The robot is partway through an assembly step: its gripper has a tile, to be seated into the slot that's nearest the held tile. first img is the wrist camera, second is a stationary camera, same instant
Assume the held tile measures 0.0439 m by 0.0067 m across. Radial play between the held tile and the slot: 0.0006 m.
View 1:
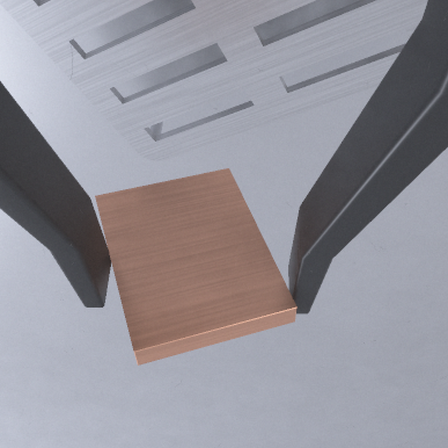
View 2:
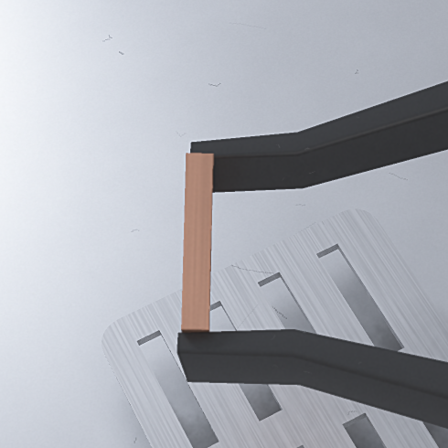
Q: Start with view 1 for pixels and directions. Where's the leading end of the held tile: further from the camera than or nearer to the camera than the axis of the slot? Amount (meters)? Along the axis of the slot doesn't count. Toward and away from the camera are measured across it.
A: Further, 0.0045 m
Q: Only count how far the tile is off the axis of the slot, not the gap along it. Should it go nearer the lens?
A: Yes
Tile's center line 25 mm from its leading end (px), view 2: (198, 271)
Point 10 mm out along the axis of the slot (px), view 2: (234, 344)
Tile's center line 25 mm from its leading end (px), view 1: (184, 242)
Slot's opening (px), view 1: (166, 75)
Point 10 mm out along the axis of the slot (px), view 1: (164, 94)
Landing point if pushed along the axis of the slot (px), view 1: (176, 87)
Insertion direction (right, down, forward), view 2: [0.06, 0.51, 0.86]
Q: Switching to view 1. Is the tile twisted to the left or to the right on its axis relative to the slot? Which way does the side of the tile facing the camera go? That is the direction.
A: Right
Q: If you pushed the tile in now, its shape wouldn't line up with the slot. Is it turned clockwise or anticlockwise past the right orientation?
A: It's turned clockwise past it.
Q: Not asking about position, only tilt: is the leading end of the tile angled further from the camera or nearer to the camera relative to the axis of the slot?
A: Further
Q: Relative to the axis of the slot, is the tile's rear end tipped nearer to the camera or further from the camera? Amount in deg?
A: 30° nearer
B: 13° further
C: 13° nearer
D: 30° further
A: C
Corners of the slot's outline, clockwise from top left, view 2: (197, 311), (219, 300), (282, 409), (259, 421)
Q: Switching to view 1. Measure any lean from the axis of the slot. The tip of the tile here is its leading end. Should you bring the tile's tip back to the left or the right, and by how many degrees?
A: The right, 17°
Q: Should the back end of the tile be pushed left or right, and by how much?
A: Left, 17°
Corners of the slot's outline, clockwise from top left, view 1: (109, 88), (216, 42), (227, 61), (122, 104)
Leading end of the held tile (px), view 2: (198, 290)
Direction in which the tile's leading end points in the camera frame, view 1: [-0.33, -0.75, 0.57]
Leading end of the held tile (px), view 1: (164, 189)
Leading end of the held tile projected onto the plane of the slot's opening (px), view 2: (222, 368)
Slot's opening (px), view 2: (239, 359)
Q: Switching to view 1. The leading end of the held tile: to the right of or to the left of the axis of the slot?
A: Right
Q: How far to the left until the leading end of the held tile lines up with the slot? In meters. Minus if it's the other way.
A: +0.0038
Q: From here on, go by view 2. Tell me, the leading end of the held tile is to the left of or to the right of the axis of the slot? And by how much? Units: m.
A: Left, 0.0058 m
